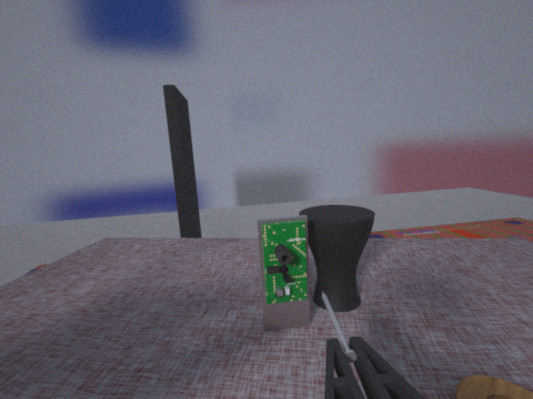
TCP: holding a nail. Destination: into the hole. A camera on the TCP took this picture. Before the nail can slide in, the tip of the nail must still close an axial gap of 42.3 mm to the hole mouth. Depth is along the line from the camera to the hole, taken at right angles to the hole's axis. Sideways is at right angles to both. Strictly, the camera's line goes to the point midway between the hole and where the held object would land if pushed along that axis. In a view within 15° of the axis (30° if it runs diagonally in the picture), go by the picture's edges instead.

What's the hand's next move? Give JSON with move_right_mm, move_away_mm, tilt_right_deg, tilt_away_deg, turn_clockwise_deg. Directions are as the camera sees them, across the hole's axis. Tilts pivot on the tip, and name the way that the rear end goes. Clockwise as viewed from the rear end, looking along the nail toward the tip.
{"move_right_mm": -9.2, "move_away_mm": -8.6, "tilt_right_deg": 7, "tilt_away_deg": -2, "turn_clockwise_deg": 0}

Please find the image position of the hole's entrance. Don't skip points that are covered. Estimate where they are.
(285, 258)

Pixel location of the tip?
(322, 291)

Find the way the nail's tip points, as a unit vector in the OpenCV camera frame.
[-0.06, -0.27, 0.96]

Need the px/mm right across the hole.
1.4

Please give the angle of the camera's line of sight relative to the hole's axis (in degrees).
26°

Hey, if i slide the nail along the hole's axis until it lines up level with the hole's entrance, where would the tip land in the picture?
(302, 261)

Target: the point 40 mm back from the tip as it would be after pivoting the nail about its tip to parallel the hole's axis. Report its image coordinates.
(354, 340)

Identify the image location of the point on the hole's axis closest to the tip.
(301, 288)
